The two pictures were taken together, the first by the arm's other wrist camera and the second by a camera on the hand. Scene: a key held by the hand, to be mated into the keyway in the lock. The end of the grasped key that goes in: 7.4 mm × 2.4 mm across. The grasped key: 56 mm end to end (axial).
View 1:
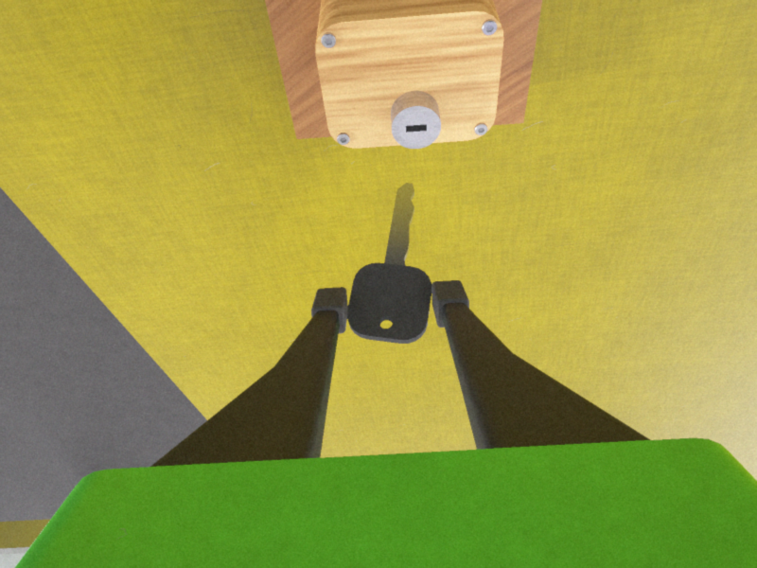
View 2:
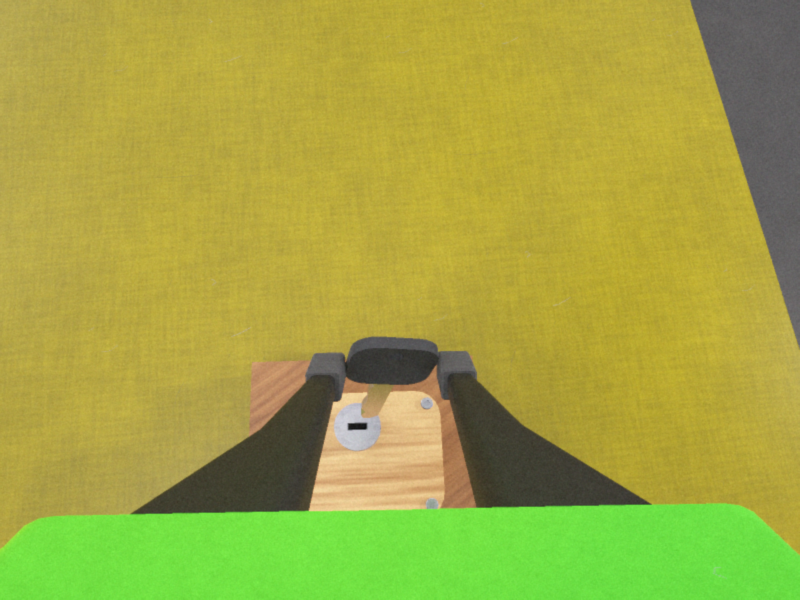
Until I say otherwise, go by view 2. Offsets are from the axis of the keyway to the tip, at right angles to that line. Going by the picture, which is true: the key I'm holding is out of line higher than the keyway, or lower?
higher

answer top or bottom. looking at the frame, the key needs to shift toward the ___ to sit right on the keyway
bottom

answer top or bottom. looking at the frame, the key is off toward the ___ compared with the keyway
top

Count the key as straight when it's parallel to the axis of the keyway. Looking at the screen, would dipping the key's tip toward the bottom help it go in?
No

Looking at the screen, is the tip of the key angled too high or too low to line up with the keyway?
Too low

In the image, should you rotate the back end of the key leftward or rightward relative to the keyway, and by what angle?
Leftward, 10.3°

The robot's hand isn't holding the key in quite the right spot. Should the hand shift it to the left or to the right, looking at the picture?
It should shift it to the left.
